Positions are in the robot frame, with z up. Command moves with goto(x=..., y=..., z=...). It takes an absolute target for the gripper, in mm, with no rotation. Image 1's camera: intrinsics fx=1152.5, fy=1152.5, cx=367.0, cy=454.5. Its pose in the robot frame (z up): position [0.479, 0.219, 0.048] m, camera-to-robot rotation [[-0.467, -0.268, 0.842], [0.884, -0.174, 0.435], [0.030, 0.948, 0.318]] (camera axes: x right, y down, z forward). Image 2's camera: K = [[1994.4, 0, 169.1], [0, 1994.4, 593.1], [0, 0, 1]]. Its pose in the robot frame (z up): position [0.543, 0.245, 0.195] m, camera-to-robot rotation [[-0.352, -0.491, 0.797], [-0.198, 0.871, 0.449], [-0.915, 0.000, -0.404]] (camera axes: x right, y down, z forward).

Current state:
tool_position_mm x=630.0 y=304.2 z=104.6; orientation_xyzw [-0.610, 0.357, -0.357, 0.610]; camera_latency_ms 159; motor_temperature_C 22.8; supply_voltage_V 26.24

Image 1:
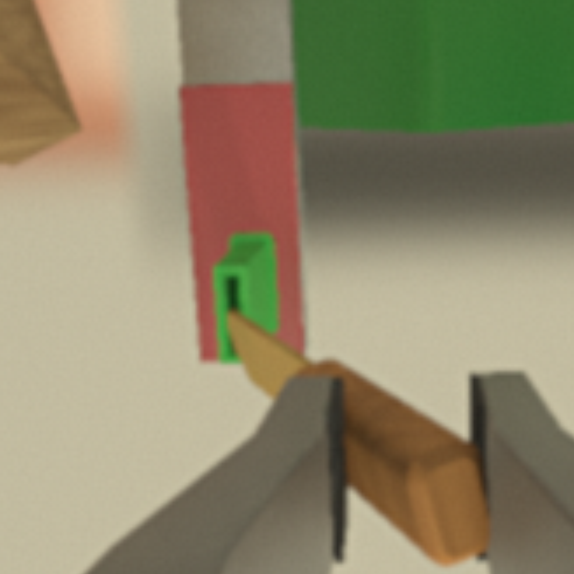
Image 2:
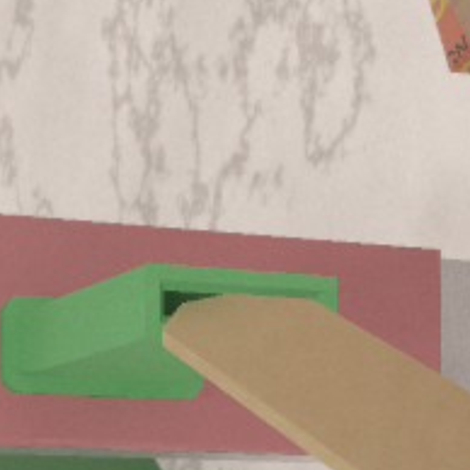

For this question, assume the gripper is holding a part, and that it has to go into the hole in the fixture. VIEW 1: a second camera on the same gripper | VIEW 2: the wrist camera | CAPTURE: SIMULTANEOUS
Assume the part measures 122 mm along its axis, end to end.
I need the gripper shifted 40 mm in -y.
goto(x=630.0, y=264.2, z=104.6)
